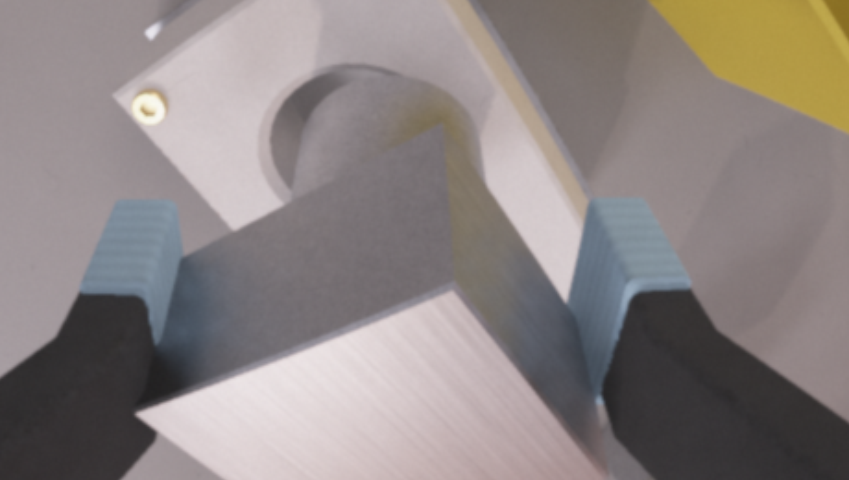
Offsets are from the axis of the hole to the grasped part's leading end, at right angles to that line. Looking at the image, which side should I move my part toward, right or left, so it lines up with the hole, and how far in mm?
Left, 6 mm

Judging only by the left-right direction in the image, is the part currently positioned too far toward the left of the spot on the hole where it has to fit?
No

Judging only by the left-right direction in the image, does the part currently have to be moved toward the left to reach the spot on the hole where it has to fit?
Yes

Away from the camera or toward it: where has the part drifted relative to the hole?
Toward it

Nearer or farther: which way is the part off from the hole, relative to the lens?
Nearer

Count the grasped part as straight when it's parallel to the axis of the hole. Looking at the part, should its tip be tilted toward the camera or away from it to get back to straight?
away

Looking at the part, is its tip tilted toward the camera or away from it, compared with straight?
toward
